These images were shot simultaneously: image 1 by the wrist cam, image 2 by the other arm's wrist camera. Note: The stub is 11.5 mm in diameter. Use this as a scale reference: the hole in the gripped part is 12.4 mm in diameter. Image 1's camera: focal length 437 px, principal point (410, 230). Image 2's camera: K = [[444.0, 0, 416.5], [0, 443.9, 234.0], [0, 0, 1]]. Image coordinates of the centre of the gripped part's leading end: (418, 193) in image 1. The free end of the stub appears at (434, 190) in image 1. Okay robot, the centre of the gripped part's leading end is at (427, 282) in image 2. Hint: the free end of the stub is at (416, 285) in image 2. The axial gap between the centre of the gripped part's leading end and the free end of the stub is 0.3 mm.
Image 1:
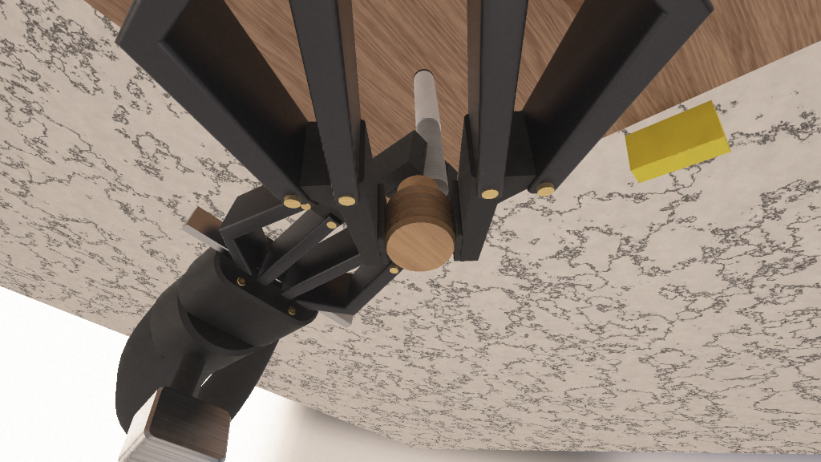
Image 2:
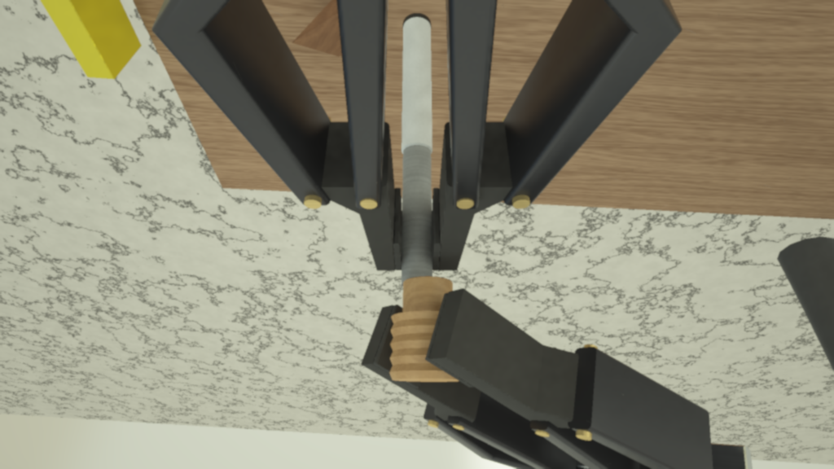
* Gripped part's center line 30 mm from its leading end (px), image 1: (420, 242)
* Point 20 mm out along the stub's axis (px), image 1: (437, 221)
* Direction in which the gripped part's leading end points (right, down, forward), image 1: [-0.01, -0.65, 0.76]
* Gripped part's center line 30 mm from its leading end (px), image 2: (427, 370)
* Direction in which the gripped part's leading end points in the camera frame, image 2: [0.01, -0.94, 0.35]
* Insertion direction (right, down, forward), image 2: [0.00, -0.94, 0.34]
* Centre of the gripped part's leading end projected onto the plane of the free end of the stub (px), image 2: (427, 281)
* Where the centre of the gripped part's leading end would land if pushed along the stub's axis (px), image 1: (418, 192)
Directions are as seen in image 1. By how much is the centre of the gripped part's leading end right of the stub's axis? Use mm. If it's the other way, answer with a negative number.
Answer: -6.7
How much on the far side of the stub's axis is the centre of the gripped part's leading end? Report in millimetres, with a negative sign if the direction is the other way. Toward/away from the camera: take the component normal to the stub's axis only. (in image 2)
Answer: -5.4
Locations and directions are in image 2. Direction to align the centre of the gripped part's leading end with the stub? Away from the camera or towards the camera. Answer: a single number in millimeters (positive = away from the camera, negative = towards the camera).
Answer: 5.4
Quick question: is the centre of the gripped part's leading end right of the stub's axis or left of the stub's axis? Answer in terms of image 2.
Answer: Right
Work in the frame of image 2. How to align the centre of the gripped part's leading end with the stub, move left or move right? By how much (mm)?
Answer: Left, 3.9 mm
